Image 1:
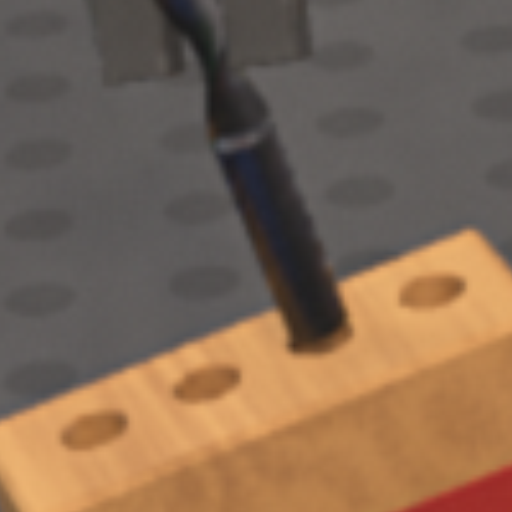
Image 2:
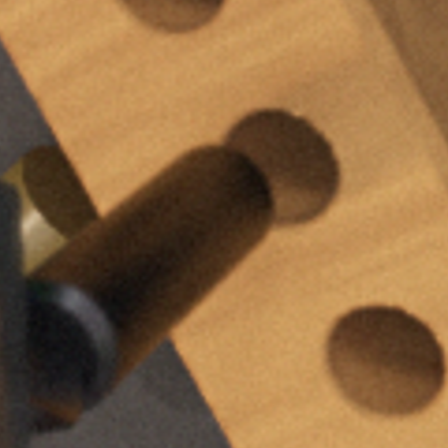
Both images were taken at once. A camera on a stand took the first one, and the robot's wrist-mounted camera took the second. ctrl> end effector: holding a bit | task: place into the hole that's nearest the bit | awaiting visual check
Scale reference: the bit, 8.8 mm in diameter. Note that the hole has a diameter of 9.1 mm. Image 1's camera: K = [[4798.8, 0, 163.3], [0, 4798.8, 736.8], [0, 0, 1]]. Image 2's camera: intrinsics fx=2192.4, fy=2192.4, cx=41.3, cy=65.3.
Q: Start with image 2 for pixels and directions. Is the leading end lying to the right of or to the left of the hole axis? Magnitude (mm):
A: 3.3 mm left

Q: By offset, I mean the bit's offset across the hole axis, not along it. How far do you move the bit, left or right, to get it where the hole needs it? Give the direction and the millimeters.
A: 3.3 mm right
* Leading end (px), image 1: (320, 330)
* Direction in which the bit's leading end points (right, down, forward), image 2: [0.40, -0.23, 0.89]
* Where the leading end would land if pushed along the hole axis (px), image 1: (326, 348)
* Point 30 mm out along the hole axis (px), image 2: (125, 345)
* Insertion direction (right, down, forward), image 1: [0.26, 0.78, 0.56]
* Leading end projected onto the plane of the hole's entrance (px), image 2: (234, 184)
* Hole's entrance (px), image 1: (319, 336)
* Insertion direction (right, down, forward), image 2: [0.40, -0.32, 0.86]
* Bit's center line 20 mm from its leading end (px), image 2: (119, 287)

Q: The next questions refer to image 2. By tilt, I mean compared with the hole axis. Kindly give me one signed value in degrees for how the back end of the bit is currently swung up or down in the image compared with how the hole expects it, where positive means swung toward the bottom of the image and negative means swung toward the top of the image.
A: -5°

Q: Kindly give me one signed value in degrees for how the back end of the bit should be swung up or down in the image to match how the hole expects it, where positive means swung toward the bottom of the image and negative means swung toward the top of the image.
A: +5°
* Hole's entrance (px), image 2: (277, 170)
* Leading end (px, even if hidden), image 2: (220, 198)
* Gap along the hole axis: 3.0 mm

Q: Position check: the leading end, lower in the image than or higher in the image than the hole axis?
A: Lower

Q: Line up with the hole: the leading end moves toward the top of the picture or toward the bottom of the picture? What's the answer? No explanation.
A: Up
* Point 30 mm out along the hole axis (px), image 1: (263, 145)

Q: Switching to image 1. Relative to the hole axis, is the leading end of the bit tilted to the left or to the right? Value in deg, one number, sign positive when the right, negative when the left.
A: +5

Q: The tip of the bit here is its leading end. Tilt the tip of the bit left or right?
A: Left
